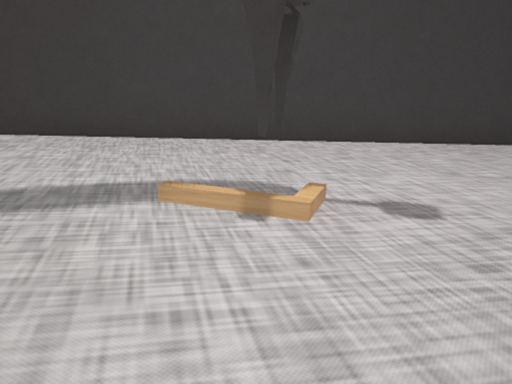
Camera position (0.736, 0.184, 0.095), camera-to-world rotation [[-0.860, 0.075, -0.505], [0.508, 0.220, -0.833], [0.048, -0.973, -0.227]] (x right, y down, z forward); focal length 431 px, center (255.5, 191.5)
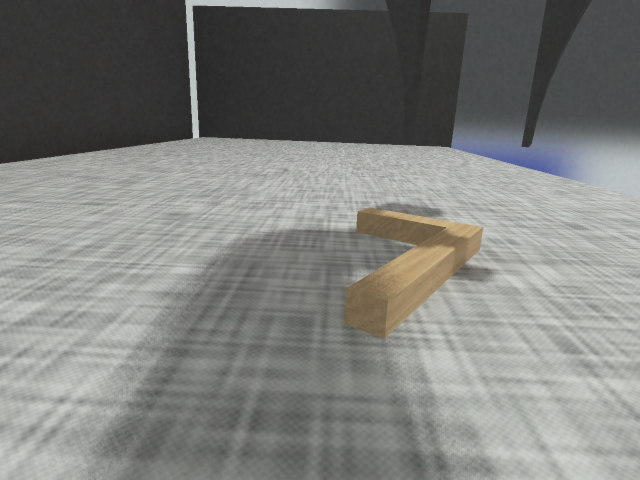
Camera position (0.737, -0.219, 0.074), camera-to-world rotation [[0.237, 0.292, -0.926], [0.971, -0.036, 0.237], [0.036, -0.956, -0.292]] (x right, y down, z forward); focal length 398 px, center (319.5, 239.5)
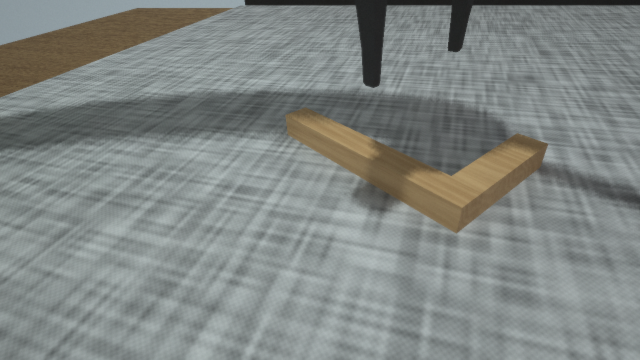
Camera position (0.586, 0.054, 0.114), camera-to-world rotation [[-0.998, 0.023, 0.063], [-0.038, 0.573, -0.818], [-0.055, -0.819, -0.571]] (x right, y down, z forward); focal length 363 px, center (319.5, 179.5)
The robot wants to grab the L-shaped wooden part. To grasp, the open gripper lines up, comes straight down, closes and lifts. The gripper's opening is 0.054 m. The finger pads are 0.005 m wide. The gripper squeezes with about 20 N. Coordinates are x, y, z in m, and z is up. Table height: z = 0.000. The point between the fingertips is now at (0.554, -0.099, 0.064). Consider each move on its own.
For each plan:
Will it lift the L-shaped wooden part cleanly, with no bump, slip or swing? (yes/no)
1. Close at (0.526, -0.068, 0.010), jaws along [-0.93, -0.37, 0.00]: no
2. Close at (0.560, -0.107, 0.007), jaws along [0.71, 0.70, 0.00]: yes
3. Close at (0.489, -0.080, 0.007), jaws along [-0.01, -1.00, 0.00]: no
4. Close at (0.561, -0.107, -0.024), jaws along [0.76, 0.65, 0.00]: no
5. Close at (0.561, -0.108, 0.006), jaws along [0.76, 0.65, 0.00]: yes
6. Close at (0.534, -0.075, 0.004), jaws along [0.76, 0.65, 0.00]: no
